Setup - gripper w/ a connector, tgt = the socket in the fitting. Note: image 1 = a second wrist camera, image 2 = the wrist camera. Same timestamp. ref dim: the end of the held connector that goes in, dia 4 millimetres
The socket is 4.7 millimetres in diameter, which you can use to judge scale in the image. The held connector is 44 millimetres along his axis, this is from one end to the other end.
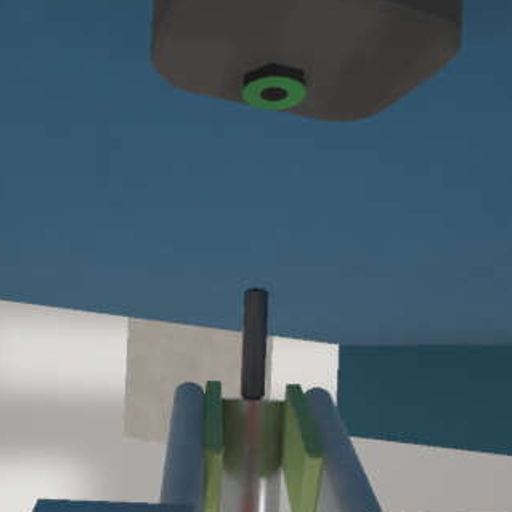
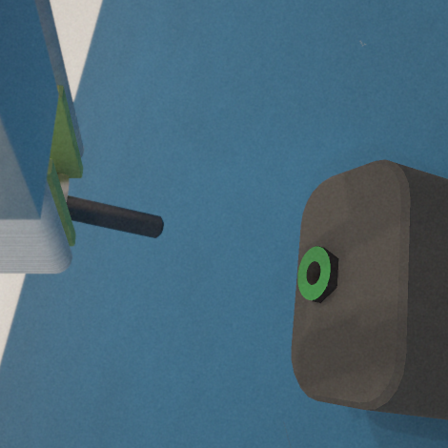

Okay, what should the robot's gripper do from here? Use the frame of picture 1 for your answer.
Move the connector 2 mm right and 2 mm away from the camera. Then push it straight in.

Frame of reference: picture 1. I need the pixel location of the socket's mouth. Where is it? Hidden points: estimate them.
(273, 94)

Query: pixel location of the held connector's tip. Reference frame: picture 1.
(256, 289)

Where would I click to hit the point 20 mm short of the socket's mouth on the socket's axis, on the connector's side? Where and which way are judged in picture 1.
(268, 213)

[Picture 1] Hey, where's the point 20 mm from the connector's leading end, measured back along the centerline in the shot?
(251, 411)

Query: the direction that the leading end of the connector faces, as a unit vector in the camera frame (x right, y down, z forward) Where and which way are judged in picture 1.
[0.04, -1.00, 0.00]

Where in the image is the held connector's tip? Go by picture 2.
(160, 227)

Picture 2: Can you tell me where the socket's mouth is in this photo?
(313, 273)

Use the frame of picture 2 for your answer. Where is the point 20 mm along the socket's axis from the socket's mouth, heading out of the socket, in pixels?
(222, 253)

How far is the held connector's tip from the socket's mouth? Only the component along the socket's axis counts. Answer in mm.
33 mm

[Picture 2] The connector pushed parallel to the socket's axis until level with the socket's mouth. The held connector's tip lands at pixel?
(316, 262)

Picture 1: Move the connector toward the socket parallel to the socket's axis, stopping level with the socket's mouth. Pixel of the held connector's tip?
(264, 89)

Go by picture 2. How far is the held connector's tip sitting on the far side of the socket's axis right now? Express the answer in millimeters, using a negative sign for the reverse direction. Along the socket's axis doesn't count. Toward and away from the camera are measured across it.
0
